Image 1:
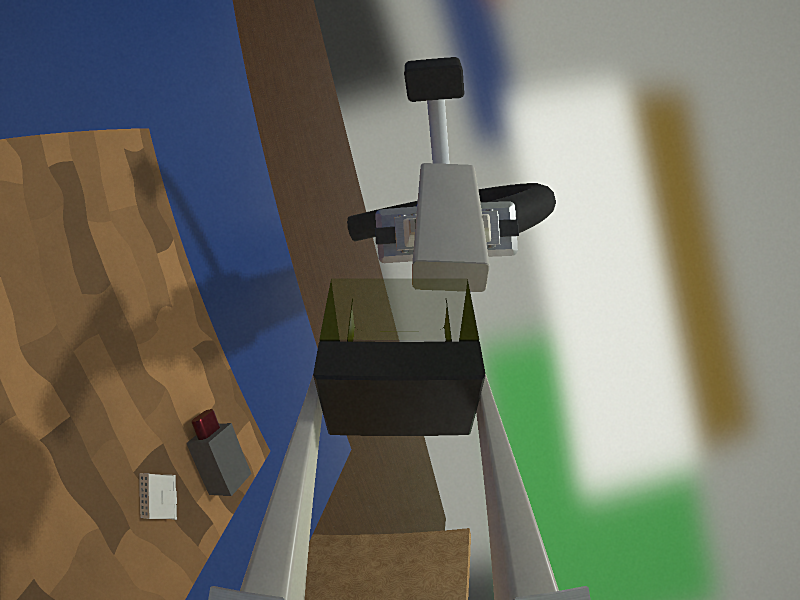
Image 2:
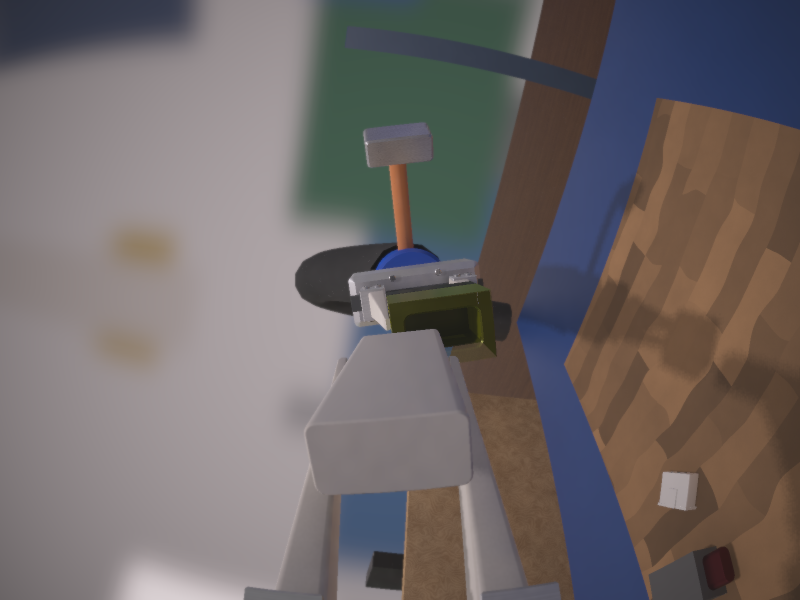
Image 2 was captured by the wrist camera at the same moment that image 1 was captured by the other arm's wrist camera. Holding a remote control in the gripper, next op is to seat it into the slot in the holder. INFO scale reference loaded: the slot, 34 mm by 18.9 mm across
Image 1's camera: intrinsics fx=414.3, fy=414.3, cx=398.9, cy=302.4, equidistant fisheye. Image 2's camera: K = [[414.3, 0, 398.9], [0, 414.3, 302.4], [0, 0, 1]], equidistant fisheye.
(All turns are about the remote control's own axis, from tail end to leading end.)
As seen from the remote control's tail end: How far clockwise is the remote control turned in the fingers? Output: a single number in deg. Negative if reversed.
-6
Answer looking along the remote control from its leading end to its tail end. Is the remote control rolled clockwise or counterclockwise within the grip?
Clockwise
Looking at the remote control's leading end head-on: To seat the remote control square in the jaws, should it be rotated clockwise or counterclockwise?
Counterclockwise
